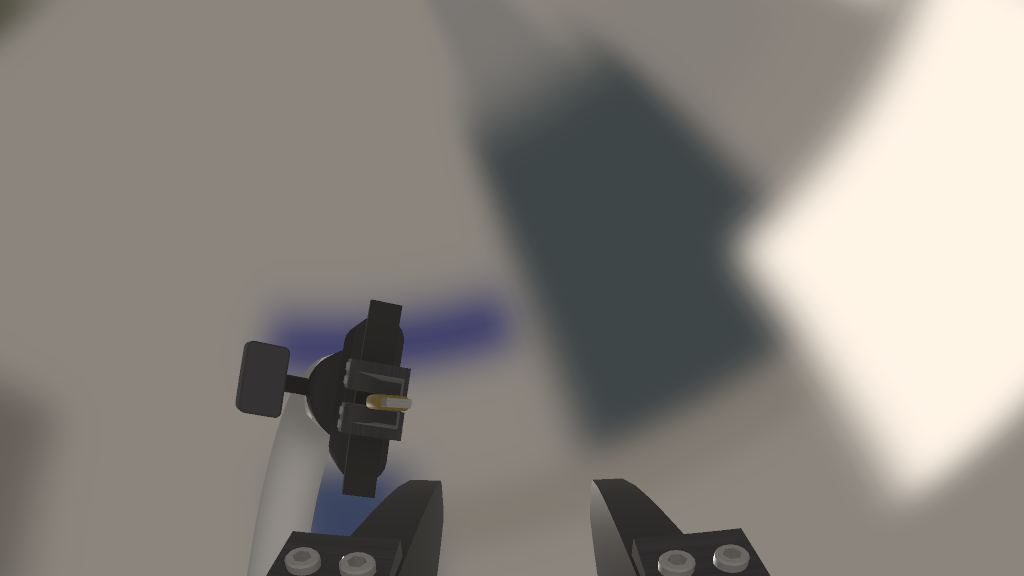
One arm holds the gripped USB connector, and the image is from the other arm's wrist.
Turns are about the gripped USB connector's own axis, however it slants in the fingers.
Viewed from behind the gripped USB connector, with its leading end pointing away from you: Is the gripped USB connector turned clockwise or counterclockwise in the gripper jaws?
Clockwise

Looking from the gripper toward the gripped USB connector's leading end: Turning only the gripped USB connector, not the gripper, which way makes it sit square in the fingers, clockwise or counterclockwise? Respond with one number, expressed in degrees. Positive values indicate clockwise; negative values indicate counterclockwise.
-5

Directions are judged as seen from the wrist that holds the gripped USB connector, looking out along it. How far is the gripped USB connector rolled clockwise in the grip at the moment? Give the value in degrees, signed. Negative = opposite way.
+5

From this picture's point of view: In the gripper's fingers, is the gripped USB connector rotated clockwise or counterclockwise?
Counterclockwise
